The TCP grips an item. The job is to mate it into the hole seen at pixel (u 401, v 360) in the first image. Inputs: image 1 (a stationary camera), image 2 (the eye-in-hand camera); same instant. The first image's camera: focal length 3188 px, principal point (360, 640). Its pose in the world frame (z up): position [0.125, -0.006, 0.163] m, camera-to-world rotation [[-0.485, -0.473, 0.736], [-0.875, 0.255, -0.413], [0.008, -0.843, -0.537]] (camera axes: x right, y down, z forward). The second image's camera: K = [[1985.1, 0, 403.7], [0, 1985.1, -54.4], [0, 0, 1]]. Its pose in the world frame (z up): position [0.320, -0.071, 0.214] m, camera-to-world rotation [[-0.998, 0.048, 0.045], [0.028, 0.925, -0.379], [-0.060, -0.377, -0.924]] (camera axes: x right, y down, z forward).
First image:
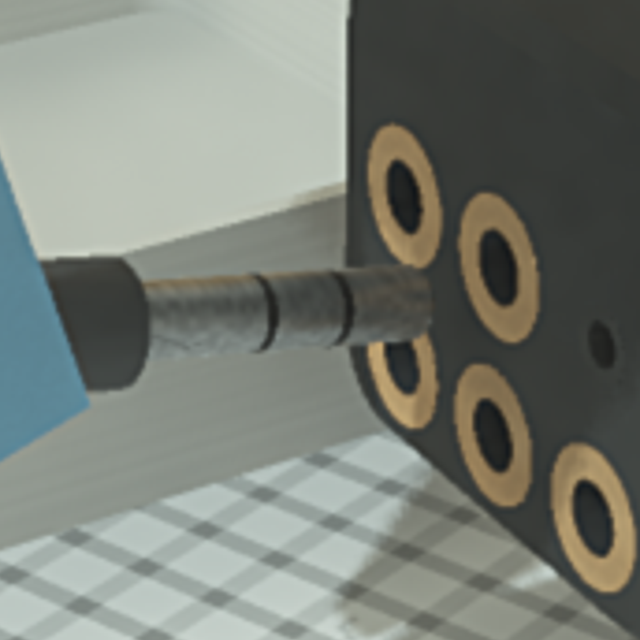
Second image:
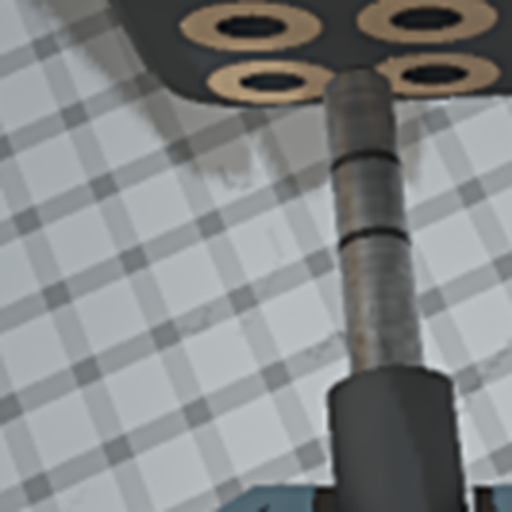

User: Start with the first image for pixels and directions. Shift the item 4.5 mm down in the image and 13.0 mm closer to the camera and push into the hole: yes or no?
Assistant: No. That move goes the wrong way. Tilt the item's rear end 8° down in the image and 11° farther from the camera, pivoting on its leading end. Shift the item 4.5 mm down in the image and 13.0 mm farther from the camera. Then slide it straight in.
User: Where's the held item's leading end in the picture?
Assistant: (418, 301)
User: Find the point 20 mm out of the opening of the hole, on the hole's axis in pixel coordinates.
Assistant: (198, 411)
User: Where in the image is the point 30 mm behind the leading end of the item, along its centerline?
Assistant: (114, 322)
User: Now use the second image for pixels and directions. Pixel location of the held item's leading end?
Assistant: (356, 78)
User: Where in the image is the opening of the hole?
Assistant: (272, 81)
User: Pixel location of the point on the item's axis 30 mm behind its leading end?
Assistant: (389, 390)
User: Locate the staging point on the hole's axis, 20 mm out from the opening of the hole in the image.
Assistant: (273, 286)
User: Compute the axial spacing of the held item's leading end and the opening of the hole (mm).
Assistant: 3.6 mm
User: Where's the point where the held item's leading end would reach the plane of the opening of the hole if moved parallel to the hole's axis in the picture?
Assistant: (355, 41)
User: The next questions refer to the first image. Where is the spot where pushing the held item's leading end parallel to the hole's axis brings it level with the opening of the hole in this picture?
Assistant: (455, 292)
